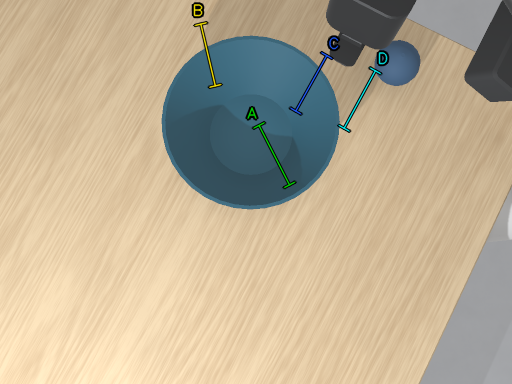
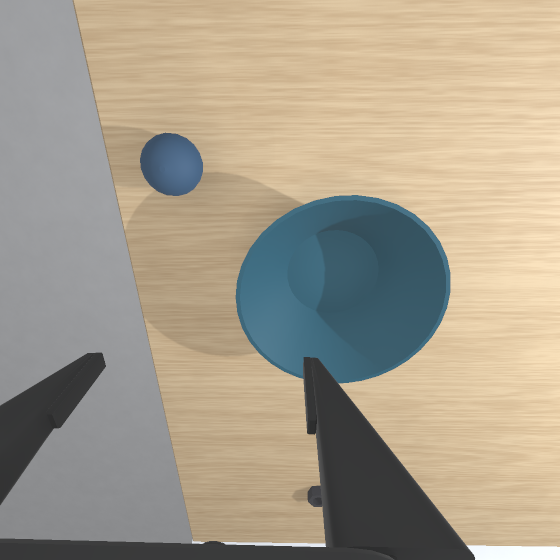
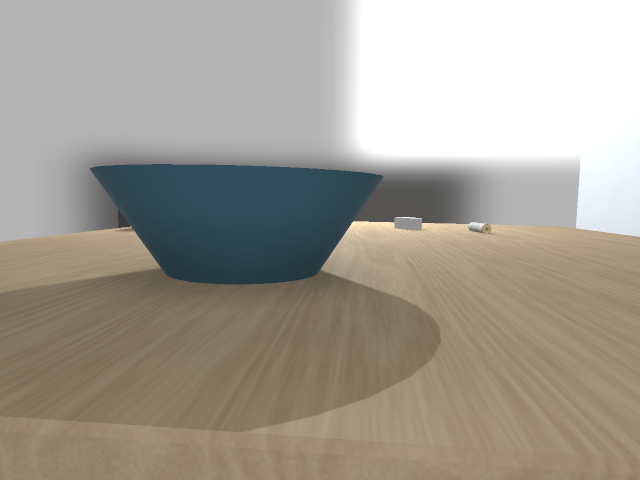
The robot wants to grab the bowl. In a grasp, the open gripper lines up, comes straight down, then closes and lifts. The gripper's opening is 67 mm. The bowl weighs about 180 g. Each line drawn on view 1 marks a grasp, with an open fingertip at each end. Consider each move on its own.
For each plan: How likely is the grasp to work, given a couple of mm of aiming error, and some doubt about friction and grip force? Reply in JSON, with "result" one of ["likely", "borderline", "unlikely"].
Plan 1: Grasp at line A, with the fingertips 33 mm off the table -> {"result": "unlikely"}
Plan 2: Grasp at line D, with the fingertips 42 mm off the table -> {"result": "unlikely"}
